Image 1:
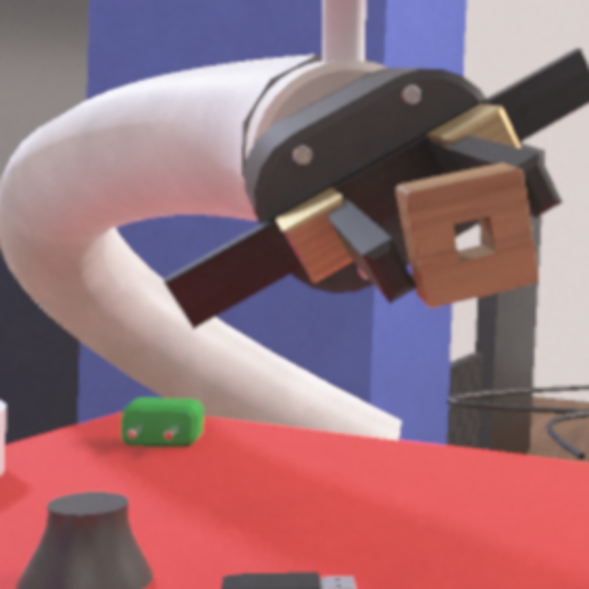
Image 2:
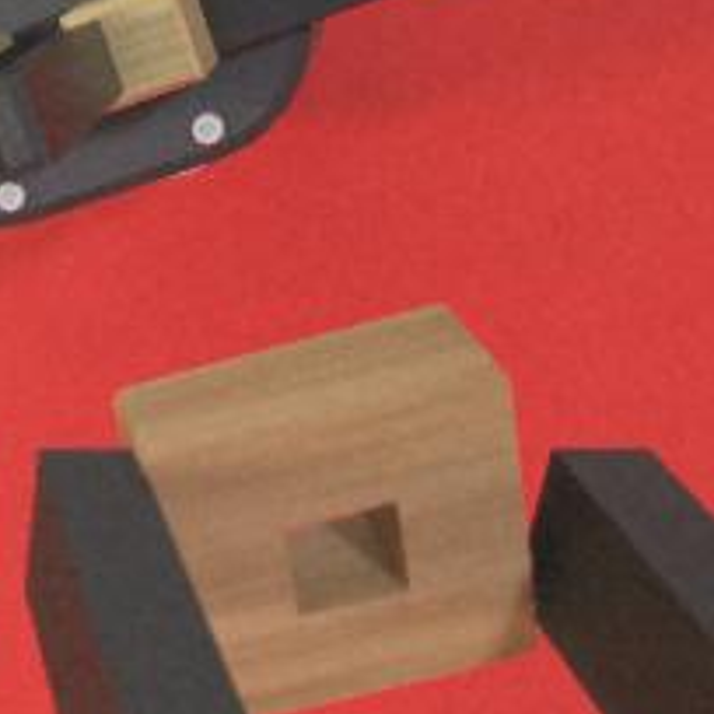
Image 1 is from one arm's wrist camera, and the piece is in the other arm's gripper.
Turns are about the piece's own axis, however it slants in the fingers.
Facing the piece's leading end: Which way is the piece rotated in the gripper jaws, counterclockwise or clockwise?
clockwise
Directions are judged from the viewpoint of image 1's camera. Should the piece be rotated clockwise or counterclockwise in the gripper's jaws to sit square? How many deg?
counterclockwise, 18 degrees
